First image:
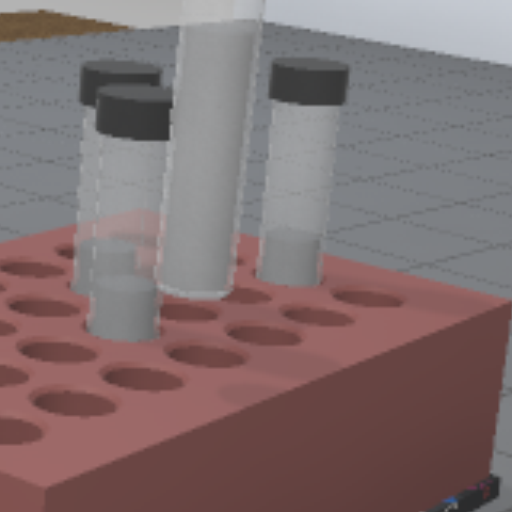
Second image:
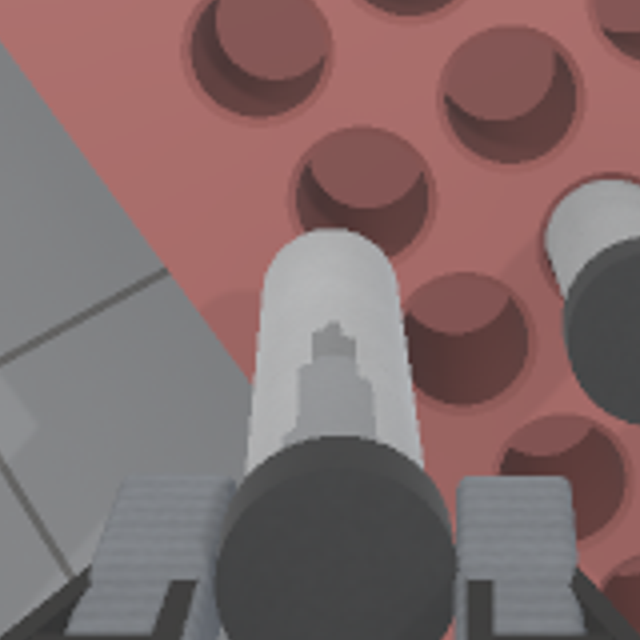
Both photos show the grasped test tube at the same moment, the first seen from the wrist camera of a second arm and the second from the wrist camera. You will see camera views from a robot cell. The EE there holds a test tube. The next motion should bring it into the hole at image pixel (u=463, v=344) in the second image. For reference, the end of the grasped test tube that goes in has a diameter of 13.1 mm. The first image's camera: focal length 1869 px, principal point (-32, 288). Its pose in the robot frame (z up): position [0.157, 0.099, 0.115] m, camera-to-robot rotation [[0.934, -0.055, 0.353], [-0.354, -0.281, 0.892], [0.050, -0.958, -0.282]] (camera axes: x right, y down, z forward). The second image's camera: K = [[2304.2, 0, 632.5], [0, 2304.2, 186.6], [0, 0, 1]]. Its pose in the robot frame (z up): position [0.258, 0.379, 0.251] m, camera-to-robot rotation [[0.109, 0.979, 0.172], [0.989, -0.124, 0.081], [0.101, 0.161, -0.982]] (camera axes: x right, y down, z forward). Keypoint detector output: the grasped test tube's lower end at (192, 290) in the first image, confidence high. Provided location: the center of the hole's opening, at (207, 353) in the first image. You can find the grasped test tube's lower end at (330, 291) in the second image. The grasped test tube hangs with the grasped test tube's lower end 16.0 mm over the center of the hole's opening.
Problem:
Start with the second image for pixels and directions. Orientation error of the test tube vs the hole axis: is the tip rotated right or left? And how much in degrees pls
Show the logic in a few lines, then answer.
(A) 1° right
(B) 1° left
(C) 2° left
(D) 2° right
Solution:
Tip at (330, 291)
50 mm back along its center line: (334, 446)
If it were straight, that would be at (312, 426)
The difference has a component of 21.7 px right
At about 13.12 px/mm, that's 21.7 / 13.12 = 1.7 mm
Its rear end leans asin(1.7 / 50) = 2° that way, so its tip points left
Answer: C

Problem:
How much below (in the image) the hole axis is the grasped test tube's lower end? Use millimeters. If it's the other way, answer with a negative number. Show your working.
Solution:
Tip at (330, 291), hole at (463, 344)
Gap along the axis ≈ 16.0 mm
Pushed straight in, it lands at (334, 260)
Its miss has a component of 86.6 px toward the top of the picture
Scale that way ≈ 9.28 px/mm
Offset = 86.6 / 9.28 = 9.3 mm
Answer: -9.3

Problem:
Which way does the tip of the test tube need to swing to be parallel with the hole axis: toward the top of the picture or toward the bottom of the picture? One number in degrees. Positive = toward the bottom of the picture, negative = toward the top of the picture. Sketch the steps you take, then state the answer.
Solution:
Tip at (330, 291)
50 mm back along its center line: (334, 446)
If it were straight, that would be at (312, 426)
The difference has a component of 21.2 px toward the bottom of the picture
At about 12.61 px/mm, that's 21.2 / 12.61 = 1.7 mm
Its rear end leans asin(1.7 / 50) = 2° that way, so its tip points toward the top of the picture
Answer: 2

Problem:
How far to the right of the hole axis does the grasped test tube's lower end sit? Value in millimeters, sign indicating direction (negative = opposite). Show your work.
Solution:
Tip at (330, 291), hole at (463, 344)
Gap along the axis ≈ 16.0 mm
Pushed straight in, it lands at (334, 260)
Its miss has a component of 127.6 px left
Scale that way ≈ 9.53 px/mm
Offset = 127.6 / 9.53 = 13.4 mm
Answer: -13.4
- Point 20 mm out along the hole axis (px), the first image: (216, 245)
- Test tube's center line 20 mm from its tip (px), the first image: (205, 173)
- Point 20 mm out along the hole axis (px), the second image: (469, 391)
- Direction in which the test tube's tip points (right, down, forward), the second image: [-0.13, -0.19, 0.97]
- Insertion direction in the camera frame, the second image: [-0.10, -0.16, 0.98]
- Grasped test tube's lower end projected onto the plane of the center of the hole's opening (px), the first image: (184, 380)

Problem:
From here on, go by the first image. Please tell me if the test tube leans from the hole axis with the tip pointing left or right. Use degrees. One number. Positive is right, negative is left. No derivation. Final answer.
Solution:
-1

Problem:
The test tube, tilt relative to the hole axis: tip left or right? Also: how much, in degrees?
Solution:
1° left
